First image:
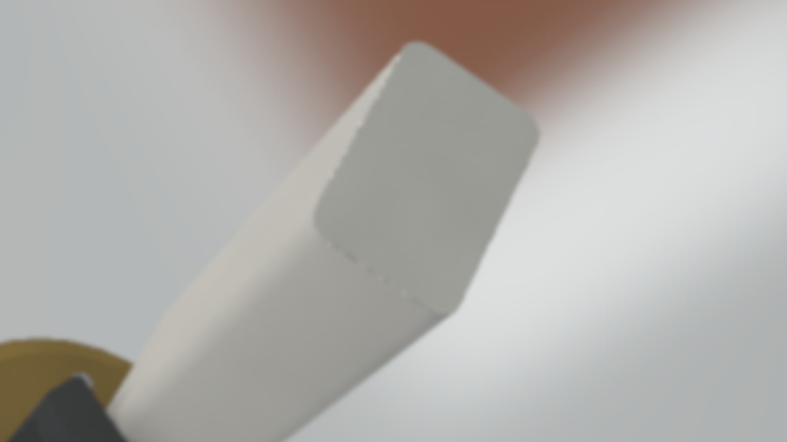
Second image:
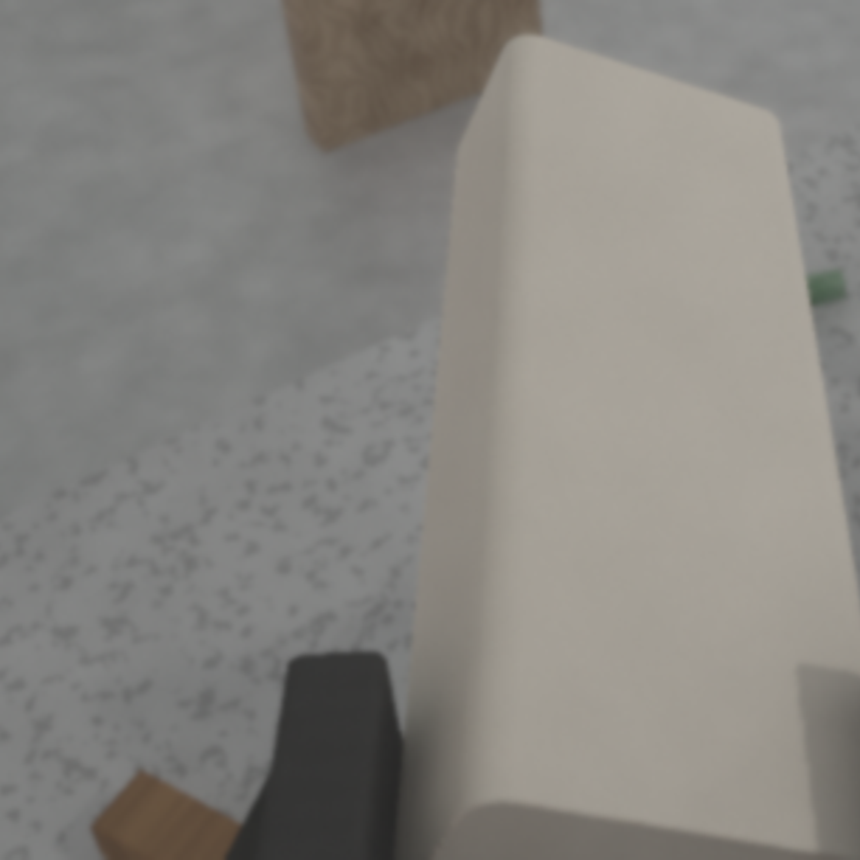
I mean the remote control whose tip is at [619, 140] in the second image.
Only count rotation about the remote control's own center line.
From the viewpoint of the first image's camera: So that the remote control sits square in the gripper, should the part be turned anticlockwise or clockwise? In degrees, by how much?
clockwise, 24°

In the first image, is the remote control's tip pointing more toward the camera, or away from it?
toward

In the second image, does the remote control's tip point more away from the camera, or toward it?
away

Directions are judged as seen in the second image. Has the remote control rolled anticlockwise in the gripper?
no
